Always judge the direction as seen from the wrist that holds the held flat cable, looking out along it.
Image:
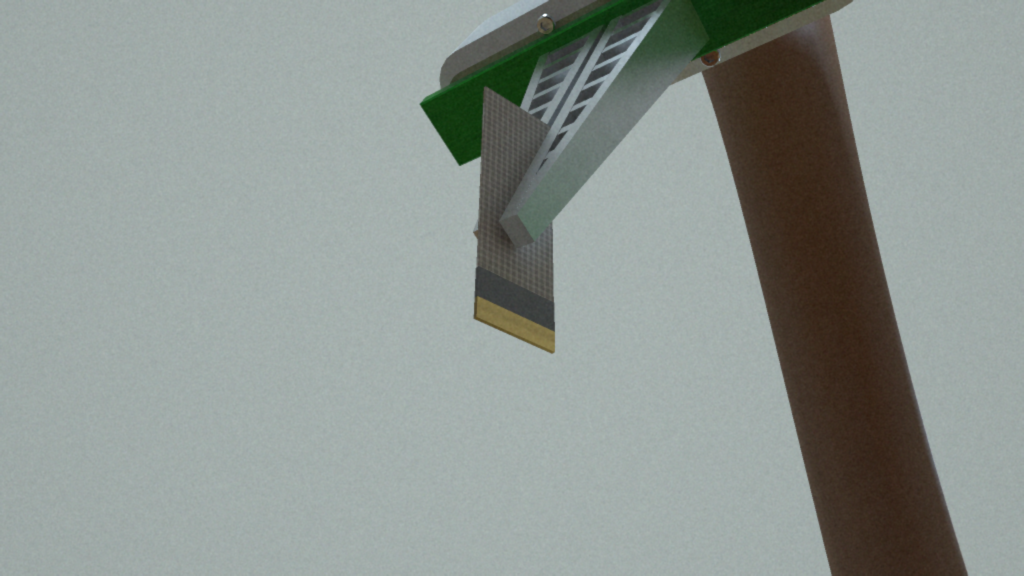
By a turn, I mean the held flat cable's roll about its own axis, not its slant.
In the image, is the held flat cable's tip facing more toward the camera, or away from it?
Toward

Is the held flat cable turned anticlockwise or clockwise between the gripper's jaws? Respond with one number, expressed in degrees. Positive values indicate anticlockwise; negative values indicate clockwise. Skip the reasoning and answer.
-13
